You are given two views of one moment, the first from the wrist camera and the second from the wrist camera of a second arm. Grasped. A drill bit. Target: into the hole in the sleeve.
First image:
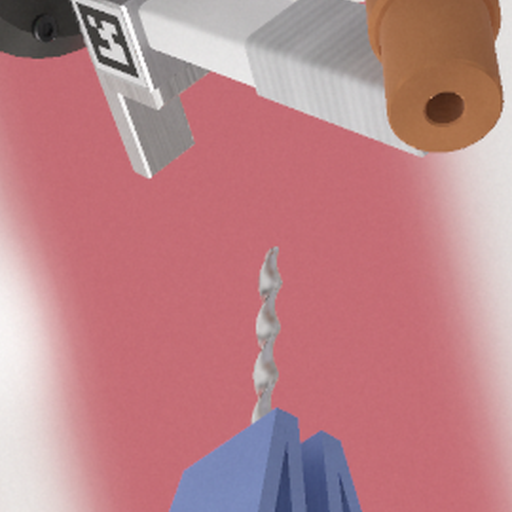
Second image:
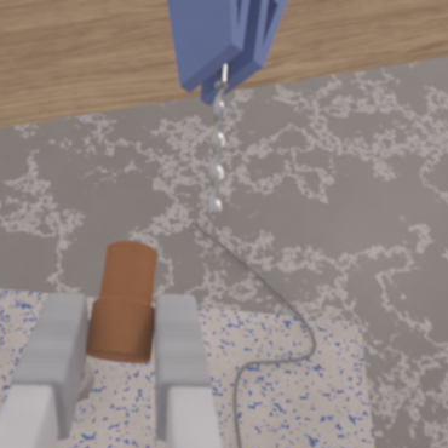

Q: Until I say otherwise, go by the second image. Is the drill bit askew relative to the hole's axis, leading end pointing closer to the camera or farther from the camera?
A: Farther
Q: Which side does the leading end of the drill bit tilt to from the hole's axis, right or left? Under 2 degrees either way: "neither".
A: neither
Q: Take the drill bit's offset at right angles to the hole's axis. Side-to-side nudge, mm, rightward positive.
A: -19 mm
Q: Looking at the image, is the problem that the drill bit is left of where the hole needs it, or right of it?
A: It's right of it.
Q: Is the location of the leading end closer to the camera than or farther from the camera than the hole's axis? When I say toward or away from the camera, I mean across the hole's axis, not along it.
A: Closer
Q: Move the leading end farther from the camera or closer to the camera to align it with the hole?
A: Farther
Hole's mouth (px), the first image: x=445, y=109
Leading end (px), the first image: x=271, y=254
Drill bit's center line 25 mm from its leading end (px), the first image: x=265, y=393
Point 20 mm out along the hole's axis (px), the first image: x=460, y=224
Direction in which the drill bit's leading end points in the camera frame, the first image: [0.03, -0.81, 0.59]
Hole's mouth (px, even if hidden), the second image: x=132, y=250
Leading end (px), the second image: x=214, y=212
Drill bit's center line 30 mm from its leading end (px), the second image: x=220, y=96
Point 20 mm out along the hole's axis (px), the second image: x=140, y=187
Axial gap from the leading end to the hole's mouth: 1 mm
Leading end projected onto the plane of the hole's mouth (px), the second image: x=214, y=215
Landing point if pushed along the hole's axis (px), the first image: x=271, y=250
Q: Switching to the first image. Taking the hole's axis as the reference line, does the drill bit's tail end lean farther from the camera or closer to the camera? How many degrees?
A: Closer, 1 degree
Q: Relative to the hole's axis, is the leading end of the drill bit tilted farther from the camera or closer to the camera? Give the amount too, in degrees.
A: Farther, 1 degree
